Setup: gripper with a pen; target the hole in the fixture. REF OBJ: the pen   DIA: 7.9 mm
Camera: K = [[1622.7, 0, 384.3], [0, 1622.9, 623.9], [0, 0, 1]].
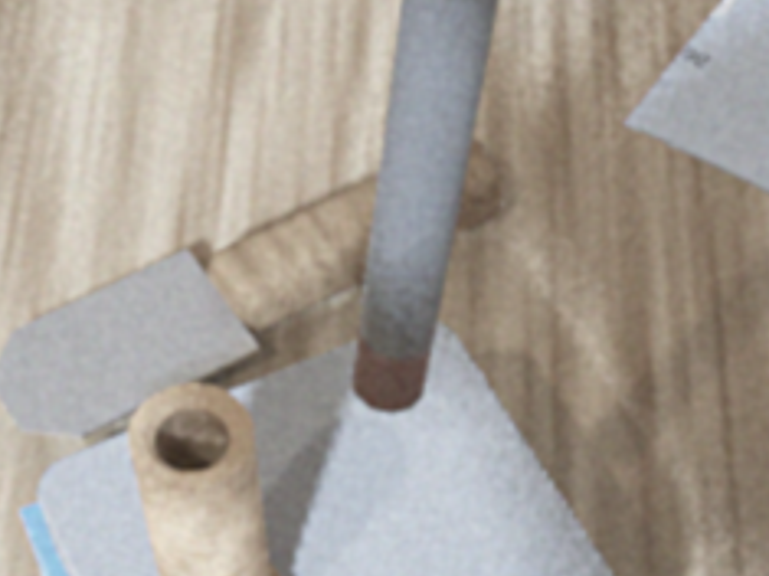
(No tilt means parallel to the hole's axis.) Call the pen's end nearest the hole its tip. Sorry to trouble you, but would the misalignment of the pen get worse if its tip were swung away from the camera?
No
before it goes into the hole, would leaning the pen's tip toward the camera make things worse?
yes
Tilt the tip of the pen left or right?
Right
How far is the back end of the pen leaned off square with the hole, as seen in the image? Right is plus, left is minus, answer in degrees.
5.3°
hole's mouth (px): x=191, y=435
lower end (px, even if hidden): x=387, y=389
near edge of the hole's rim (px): x=192, y=467
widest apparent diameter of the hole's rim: 77 px
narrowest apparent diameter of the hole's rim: 63 px
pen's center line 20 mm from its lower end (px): x=408, y=261
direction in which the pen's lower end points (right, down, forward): [-0.10, 0.50, 0.86]
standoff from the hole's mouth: 4.9 mm
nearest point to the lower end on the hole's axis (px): x=186, y=409
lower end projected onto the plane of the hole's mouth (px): x=387, y=416
